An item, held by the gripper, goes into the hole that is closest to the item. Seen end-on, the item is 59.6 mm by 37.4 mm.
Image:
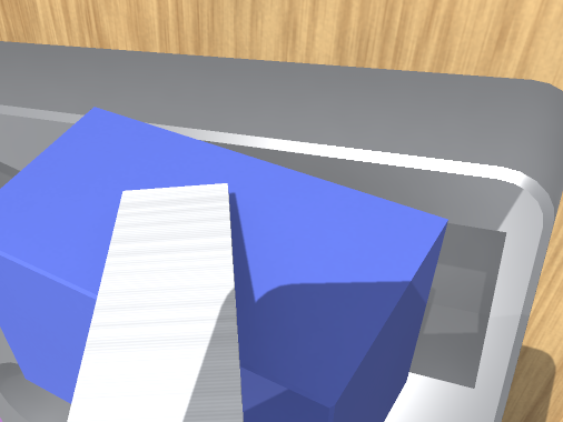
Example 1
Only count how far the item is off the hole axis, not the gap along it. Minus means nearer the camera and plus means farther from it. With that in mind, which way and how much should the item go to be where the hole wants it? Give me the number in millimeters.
+11.6 mm

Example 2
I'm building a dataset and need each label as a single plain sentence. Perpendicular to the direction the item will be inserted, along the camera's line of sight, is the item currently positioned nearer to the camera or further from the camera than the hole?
It is positioned nearer to the camera.

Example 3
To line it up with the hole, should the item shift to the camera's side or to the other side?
the other side

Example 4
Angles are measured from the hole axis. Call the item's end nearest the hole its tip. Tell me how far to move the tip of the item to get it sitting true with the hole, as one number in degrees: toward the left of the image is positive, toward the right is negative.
5.6°

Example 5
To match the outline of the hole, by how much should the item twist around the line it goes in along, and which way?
Anticlockwise, 5.8°.

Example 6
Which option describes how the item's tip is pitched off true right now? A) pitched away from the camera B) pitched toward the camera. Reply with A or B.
B

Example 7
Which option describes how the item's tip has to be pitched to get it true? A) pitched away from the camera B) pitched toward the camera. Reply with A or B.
A

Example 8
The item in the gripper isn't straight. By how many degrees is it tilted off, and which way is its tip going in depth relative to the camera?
4.2°, tip toward the camera

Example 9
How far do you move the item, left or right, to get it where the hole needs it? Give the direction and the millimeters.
13.3 mm right

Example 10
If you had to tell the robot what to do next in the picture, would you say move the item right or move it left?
I'd say move it right.

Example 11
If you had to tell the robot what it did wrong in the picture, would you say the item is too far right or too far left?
I'd say it's too far left.
